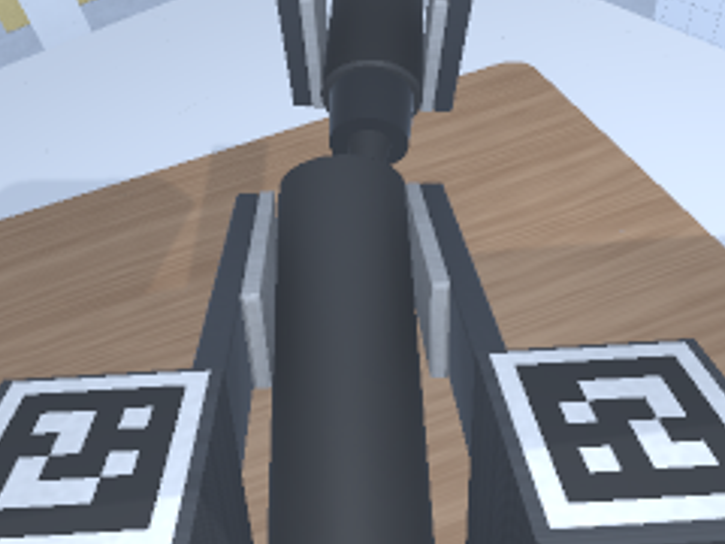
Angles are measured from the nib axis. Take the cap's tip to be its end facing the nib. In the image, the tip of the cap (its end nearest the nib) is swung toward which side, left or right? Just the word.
left
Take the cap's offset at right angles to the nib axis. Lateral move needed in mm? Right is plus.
3.5 mm
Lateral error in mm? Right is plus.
-3.5 mm
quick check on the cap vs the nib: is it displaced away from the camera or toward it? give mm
toward the camera, 1.7 mm
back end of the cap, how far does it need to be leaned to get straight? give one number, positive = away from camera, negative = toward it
-3°
